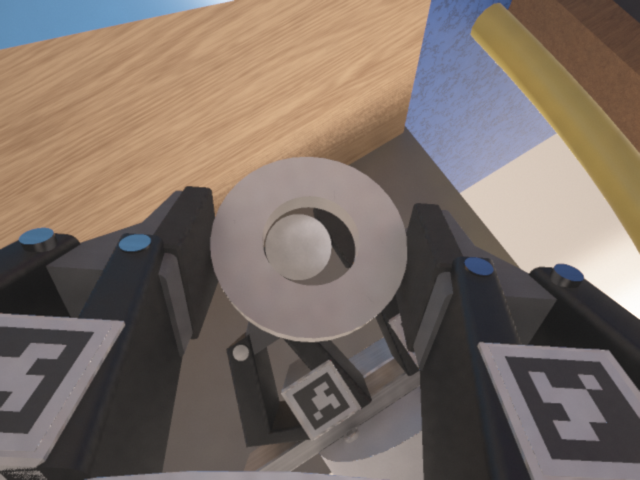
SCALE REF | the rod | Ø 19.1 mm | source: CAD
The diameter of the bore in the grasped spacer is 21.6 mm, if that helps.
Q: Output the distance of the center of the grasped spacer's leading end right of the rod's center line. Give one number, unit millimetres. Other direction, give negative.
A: 3.4
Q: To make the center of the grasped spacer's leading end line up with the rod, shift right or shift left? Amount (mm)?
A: Left, 3.4 mm
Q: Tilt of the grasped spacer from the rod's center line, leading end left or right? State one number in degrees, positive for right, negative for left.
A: -4
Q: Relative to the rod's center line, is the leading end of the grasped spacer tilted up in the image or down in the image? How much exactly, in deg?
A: Down, 23°
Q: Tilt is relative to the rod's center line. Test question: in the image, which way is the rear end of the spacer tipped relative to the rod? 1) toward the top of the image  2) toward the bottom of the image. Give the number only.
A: 1
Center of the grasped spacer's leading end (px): [310, 247]
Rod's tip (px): [298, 247]
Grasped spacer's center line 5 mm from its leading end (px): [311, 239]
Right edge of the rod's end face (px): [331, 247]
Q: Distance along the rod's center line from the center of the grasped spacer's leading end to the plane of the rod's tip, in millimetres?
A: Unclear from nearly end-on: roughly 15 to 27 mm. A side view would settle it.
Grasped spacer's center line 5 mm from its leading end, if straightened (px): [310, 247]
